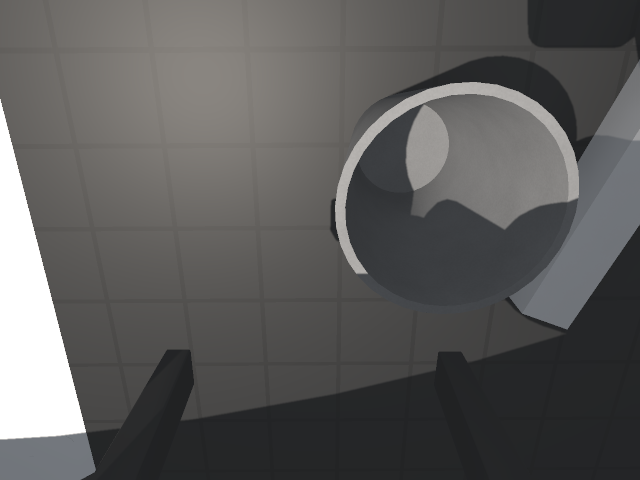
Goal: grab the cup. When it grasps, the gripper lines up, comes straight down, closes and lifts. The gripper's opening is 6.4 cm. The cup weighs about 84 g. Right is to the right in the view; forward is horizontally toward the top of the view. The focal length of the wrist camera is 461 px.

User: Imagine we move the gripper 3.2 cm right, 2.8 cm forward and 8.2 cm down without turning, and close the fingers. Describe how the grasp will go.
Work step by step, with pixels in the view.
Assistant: Open fingertips: (314, 181) and (472, 183)
Their height above the table: 8.0 cm
Way in: clear.
The fingers overlap it by 3.1 cm from their tips.
Width at the pads: 0.7 cm
Once gripped, the pads press on it about 5° from head-on.
Weight: about 84 g
Center of mass: (421, 169), 3.8 cm horizontally from the middle of where it's gripped
The pads can hold that.
Answer: It's held firmly, and lifts cleanly.
